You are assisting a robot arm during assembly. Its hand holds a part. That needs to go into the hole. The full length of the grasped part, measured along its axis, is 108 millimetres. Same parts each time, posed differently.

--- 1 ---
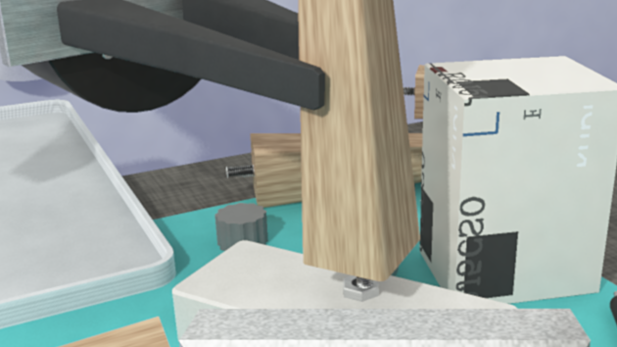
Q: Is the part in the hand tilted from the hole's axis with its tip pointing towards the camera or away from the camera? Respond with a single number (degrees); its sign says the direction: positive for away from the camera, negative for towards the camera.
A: +2.9

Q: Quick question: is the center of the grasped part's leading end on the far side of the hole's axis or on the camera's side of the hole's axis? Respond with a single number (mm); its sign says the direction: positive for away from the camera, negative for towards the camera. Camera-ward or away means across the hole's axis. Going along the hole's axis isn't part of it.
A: -1.5

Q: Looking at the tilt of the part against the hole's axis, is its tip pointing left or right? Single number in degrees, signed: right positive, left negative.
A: +3.0
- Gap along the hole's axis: 0.3 mm

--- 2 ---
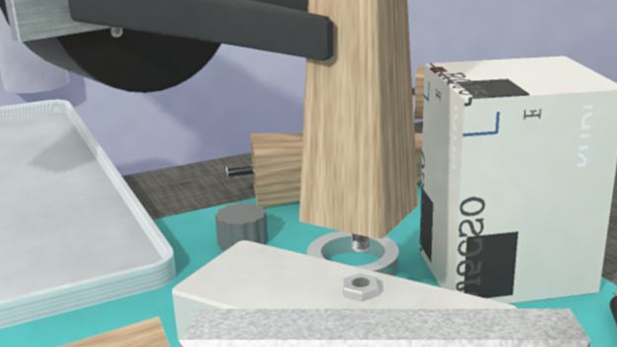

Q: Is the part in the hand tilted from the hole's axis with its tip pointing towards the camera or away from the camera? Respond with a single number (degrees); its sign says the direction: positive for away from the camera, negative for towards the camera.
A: 0.0

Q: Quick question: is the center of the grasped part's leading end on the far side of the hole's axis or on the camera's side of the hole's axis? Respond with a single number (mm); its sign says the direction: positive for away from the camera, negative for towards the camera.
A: 0.0

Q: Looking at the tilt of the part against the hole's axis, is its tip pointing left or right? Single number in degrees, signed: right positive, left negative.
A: 0.0
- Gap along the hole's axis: 13.3 mm

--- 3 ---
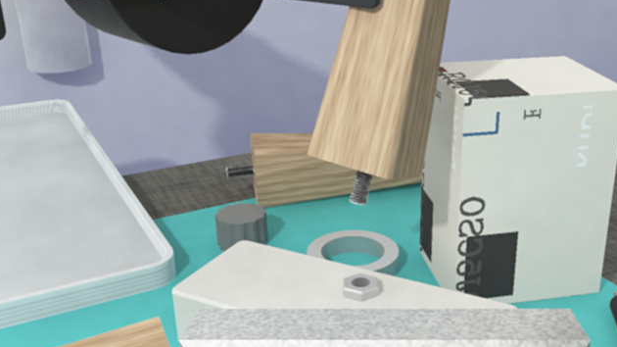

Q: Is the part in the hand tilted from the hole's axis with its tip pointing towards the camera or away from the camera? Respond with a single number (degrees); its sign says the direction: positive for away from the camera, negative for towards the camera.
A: -11.6

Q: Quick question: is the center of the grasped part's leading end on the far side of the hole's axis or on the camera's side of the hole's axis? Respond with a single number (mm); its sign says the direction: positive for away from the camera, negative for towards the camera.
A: +3.8

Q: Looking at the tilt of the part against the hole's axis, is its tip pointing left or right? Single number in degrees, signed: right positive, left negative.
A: -12.7
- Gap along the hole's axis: 28.3 mm

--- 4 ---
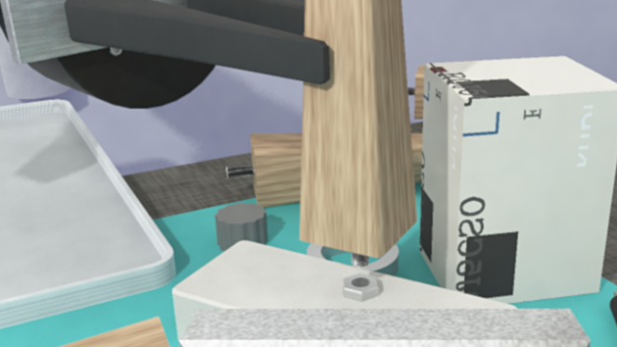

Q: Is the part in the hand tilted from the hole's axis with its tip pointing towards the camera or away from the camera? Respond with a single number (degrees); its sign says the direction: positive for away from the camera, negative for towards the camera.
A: +0.8

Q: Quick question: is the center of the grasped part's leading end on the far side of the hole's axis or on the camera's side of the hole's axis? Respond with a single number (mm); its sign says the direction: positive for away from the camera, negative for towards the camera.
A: +0.2

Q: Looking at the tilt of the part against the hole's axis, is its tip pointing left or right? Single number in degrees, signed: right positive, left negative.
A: +0.9
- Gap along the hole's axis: 6.9 mm

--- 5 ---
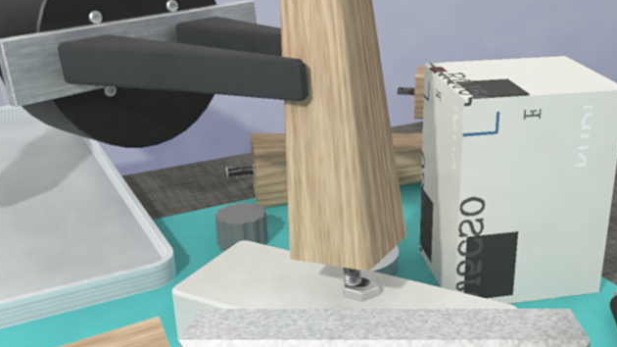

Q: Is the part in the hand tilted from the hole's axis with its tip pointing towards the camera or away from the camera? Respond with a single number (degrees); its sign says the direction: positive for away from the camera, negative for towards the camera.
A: -3.6

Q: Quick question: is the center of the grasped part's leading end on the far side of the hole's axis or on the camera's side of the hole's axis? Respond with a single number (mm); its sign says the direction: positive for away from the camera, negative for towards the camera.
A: -0.3

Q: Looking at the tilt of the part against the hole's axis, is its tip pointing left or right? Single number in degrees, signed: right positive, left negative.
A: +4.2
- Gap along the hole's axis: 0.4 mm

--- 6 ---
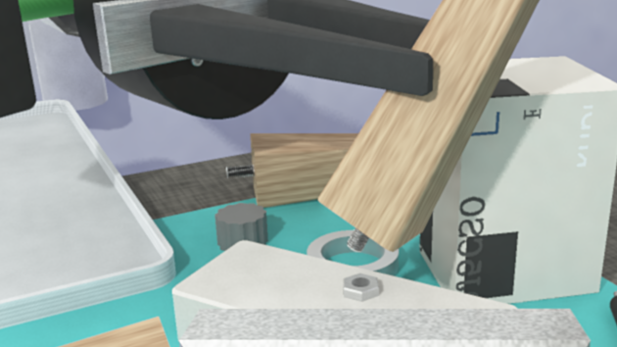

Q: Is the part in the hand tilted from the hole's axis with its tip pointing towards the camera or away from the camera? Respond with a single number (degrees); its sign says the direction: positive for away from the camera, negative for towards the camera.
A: +1.6

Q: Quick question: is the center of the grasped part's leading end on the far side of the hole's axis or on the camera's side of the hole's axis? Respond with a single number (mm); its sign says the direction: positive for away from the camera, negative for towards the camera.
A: +2.3

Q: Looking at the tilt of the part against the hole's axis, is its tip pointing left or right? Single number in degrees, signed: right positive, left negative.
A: -26.8
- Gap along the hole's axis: 12.4 mm

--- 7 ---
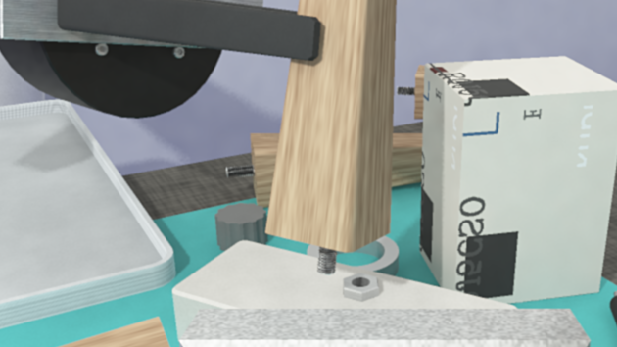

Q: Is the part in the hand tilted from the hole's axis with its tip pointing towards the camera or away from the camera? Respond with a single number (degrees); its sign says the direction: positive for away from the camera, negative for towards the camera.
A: -10.4

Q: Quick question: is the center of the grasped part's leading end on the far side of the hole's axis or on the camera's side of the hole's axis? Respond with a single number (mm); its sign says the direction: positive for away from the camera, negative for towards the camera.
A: -13.3

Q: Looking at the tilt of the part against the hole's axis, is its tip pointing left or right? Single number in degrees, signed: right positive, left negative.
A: -5.8
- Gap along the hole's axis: 11.7 mm

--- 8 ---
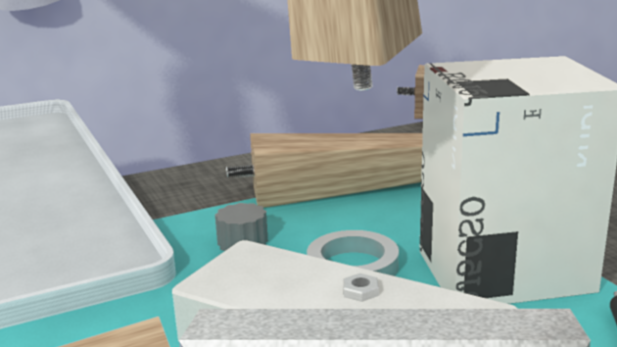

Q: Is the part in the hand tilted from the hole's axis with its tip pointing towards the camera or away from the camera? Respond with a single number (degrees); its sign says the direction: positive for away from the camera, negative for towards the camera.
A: +5.6

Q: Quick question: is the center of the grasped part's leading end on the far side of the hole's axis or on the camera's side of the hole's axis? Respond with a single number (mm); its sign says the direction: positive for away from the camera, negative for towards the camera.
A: -0.5

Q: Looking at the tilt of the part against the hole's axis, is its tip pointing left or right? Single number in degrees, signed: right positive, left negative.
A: +5.8
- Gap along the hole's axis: 69.0 mm
